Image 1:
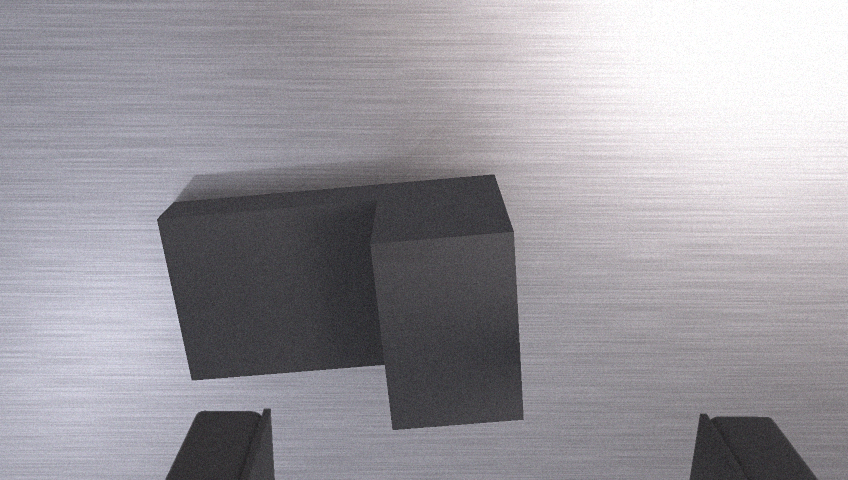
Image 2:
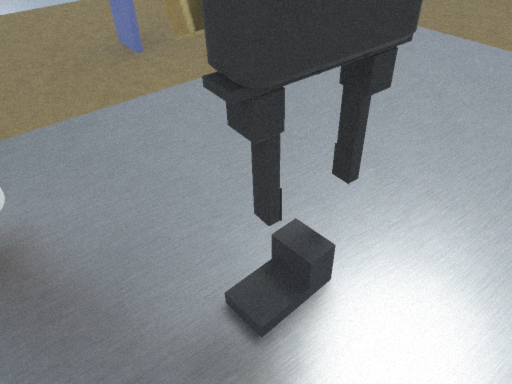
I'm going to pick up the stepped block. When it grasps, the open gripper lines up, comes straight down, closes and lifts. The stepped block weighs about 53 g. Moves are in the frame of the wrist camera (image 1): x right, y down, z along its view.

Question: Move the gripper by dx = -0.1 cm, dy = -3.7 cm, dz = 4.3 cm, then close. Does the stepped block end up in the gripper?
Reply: Yes
